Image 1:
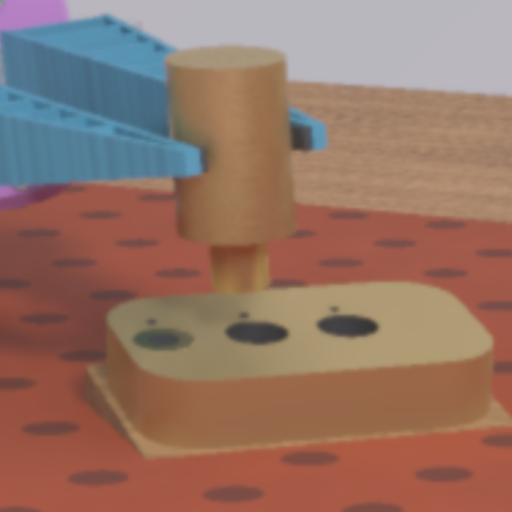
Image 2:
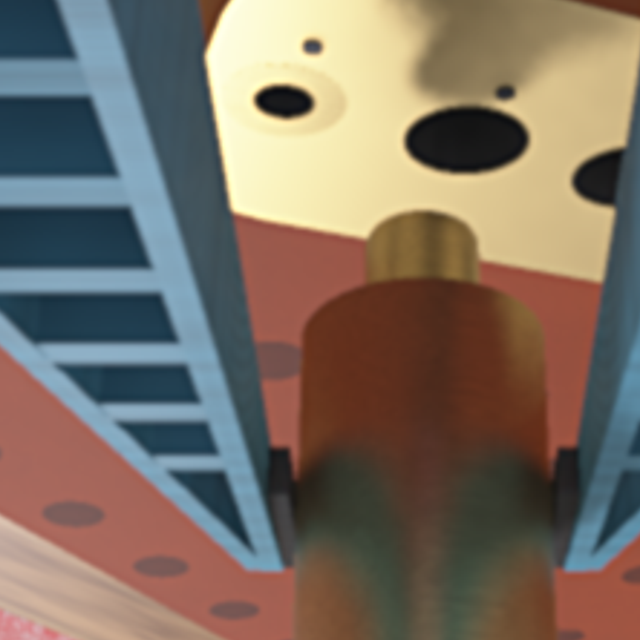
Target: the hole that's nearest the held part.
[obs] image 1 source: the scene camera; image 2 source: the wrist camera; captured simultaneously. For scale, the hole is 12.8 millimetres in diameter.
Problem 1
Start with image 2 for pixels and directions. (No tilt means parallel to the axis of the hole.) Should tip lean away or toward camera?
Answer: toward
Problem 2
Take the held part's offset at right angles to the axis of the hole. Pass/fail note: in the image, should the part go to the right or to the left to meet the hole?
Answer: To the right
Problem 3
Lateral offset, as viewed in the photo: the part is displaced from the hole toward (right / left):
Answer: Left
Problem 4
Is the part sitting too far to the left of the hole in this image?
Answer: Yes
